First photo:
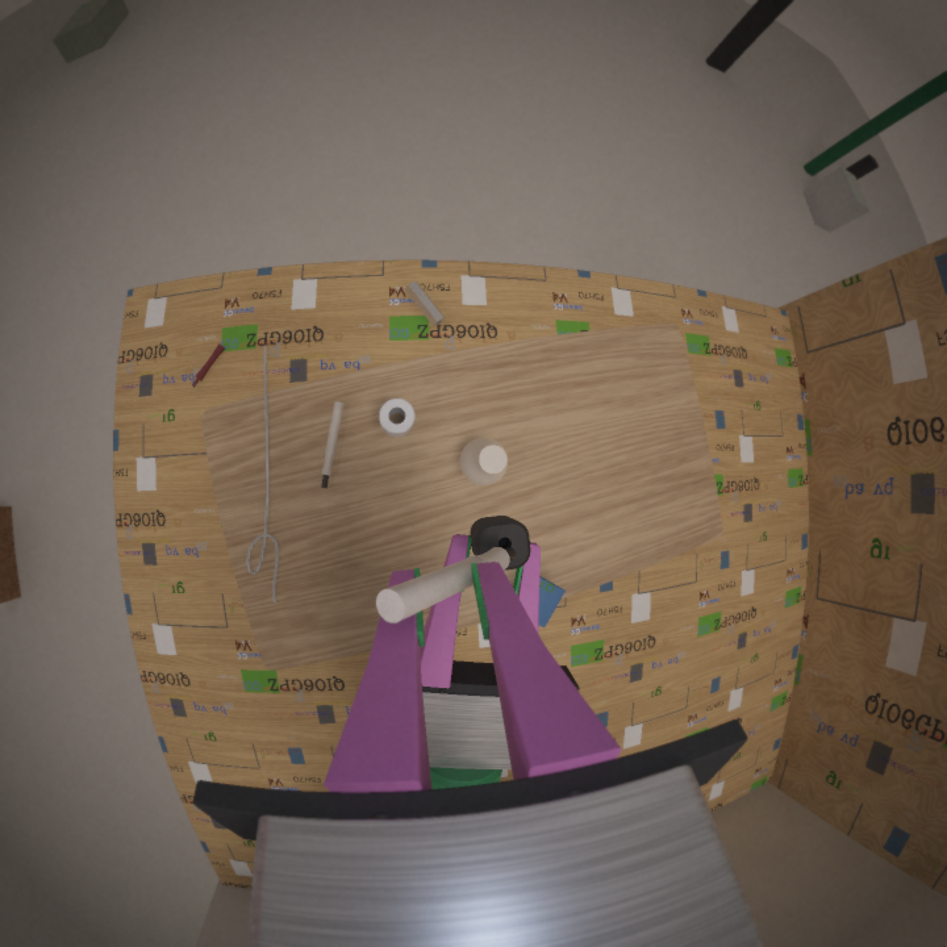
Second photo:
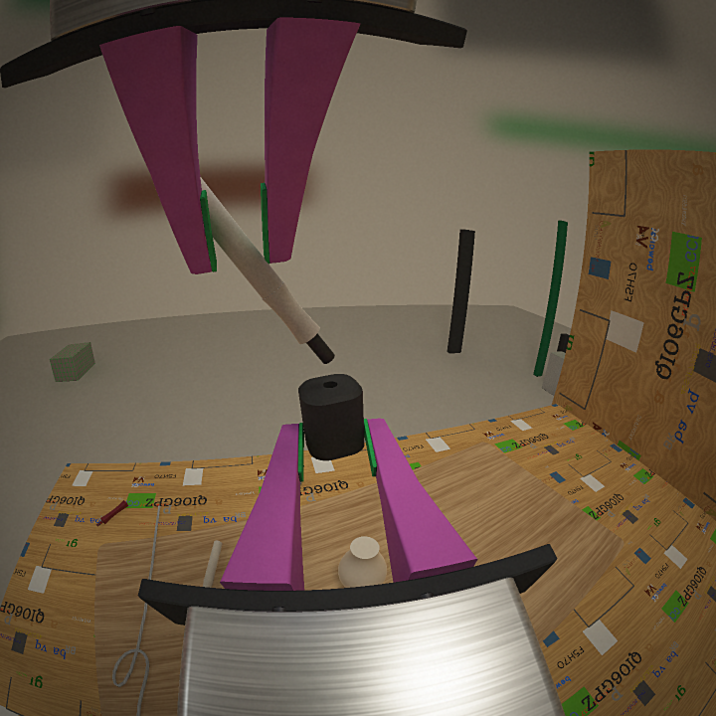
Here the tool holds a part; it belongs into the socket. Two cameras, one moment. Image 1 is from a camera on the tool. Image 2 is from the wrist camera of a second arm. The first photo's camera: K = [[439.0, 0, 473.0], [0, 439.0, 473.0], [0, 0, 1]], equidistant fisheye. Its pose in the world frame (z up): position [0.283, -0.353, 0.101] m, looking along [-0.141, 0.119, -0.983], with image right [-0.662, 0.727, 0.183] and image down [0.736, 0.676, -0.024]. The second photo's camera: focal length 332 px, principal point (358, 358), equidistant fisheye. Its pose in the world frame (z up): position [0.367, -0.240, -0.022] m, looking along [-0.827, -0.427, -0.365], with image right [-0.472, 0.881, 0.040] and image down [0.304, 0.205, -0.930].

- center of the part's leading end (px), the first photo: (510, 553)
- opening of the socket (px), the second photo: (330, 384)
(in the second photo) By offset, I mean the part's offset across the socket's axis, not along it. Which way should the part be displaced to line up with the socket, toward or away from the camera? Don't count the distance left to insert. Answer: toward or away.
away
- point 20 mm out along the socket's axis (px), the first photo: (513, 551)
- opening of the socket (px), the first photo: (504, 544)
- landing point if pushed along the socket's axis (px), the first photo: (505, 549)
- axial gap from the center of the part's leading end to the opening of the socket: 11.4 mm
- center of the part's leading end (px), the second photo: (329, 359)
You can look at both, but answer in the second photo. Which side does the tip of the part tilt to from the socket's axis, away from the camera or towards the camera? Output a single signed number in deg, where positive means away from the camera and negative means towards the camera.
+6
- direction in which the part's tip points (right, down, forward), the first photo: [0.45, -0.01, 0.90]
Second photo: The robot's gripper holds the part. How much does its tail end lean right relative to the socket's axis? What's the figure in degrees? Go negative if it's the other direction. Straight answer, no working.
-32
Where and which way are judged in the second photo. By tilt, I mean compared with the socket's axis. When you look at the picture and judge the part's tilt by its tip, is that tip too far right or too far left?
The tip is too far right.
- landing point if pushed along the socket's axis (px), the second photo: (331, 386)
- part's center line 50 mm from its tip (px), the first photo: (447, 581)
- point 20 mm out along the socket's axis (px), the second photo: (326, 334)
